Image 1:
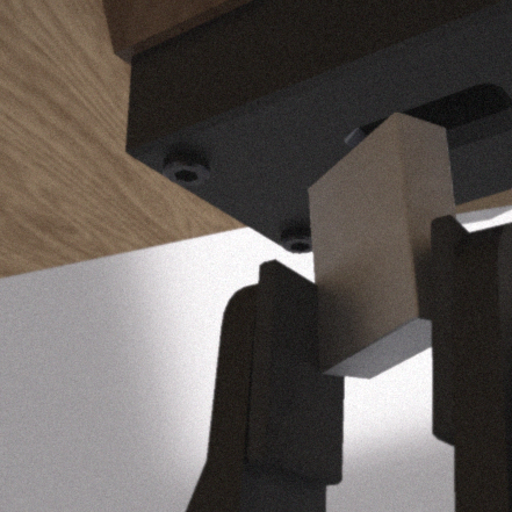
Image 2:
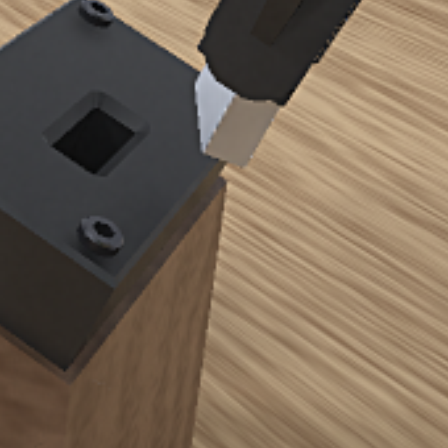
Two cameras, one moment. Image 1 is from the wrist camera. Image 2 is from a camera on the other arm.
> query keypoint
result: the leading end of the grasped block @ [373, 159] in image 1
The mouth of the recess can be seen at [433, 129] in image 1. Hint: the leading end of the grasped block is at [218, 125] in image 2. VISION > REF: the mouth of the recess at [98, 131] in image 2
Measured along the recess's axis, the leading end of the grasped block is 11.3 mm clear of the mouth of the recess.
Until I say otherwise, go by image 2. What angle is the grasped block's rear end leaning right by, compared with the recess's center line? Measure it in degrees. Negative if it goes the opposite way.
-2

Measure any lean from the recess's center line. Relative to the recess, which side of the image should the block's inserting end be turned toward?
Left
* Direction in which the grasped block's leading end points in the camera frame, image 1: [-0.09, -0.94, 0.33]

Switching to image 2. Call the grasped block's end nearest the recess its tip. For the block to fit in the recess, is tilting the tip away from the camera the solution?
No

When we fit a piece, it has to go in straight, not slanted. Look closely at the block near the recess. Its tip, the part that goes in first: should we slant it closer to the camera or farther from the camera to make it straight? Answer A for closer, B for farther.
A
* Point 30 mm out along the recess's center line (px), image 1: [447, 356]

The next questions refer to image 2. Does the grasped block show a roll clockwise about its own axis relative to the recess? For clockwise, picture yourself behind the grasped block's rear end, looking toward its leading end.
No

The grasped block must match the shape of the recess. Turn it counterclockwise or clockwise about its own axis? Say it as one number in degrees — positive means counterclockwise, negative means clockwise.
-25

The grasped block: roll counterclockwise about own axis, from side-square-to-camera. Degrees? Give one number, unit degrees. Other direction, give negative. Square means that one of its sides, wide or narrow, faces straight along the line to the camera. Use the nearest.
20
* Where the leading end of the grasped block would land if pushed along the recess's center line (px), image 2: [182, 185]
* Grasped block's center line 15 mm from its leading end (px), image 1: [385, 286]

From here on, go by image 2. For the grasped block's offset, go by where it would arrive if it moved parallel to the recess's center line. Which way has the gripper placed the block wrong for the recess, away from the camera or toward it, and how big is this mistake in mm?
Toward the camera, 1.2 mm.

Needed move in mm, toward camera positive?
-1.2 mm
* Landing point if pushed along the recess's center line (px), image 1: [370, 71]

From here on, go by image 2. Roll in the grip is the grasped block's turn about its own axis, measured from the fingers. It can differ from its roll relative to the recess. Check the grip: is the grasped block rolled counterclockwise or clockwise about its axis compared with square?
Counterclockwise
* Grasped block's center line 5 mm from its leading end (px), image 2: [234, 97]
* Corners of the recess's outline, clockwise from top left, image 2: [52, 139], [101, 96], [141, 123], [95, 168]

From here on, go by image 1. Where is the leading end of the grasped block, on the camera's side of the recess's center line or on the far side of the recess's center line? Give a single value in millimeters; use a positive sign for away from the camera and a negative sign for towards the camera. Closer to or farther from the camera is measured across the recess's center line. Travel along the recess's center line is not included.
-12.5

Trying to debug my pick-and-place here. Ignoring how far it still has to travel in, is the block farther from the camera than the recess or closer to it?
Closer
